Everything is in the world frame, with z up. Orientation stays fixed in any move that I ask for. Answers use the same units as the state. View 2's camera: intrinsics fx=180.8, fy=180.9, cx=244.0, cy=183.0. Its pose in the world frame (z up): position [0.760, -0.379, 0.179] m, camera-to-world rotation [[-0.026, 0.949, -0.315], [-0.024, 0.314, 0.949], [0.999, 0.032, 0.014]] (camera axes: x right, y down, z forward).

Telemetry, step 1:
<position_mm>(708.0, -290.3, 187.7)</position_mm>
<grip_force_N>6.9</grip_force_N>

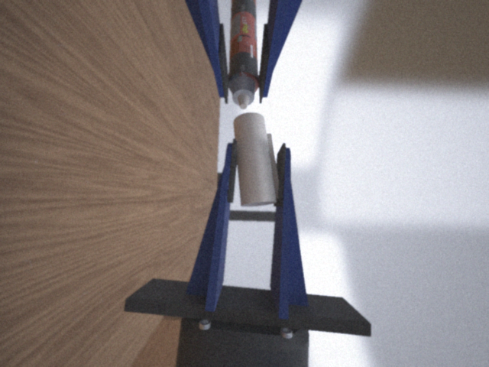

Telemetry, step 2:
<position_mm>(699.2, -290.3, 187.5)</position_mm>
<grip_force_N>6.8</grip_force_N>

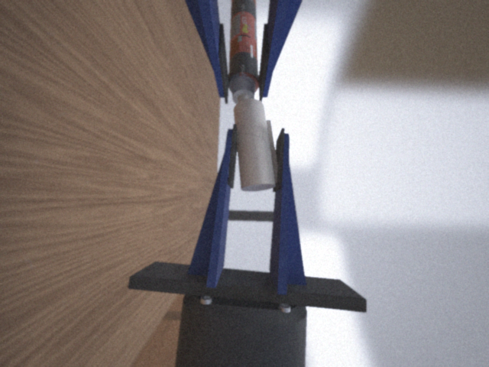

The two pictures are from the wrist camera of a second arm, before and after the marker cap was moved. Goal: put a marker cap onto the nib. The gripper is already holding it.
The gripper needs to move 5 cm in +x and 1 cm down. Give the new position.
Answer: (749.2, -290.3, 177.5)
